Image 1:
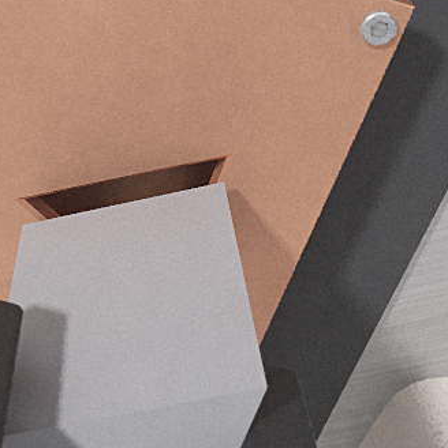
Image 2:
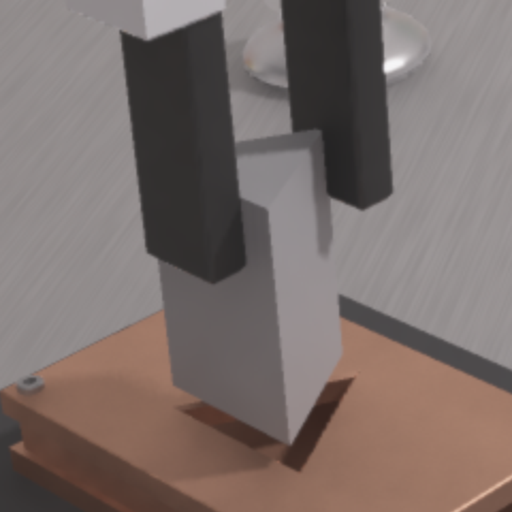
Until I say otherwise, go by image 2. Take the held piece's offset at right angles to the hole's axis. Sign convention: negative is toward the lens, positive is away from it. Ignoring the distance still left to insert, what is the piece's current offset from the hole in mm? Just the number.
2
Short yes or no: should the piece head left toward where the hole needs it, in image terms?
No
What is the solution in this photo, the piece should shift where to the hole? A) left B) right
B
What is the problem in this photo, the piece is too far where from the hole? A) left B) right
A
